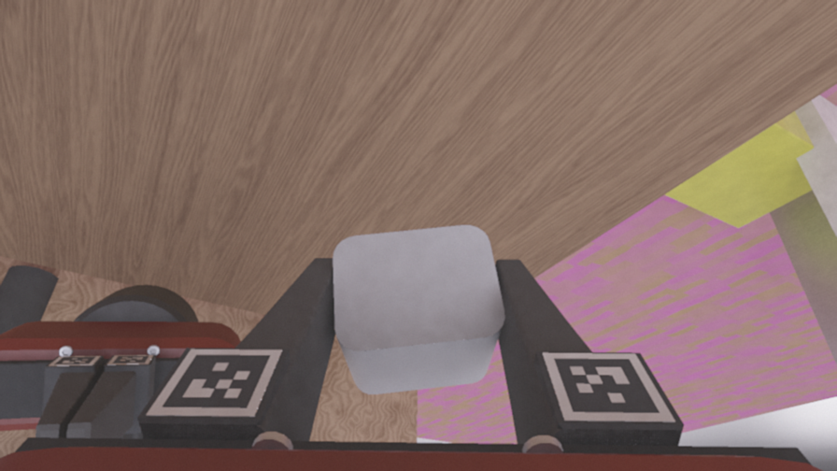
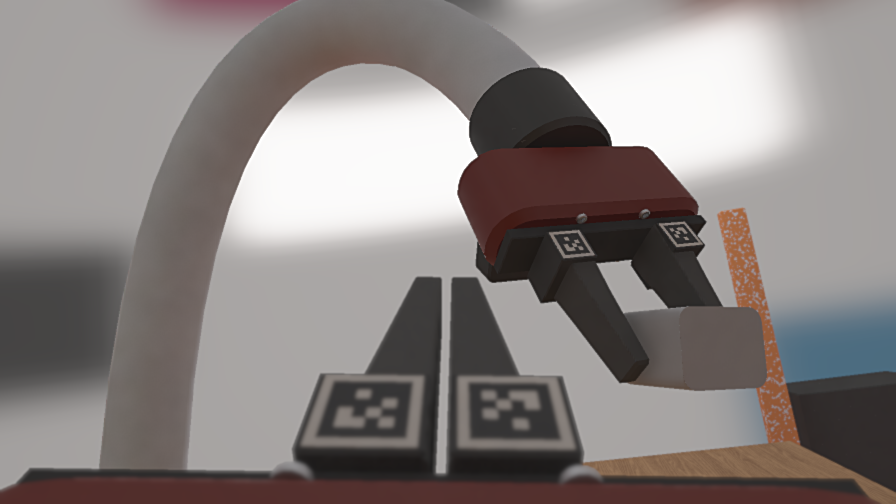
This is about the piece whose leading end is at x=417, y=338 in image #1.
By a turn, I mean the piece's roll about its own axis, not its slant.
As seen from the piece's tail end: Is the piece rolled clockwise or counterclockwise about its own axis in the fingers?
Counterclockwise

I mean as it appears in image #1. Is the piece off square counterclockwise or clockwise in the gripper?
Counterclockwise

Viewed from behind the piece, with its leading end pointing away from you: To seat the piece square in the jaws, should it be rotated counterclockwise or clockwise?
Clockwise

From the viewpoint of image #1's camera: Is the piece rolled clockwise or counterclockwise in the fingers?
Counterclockwise
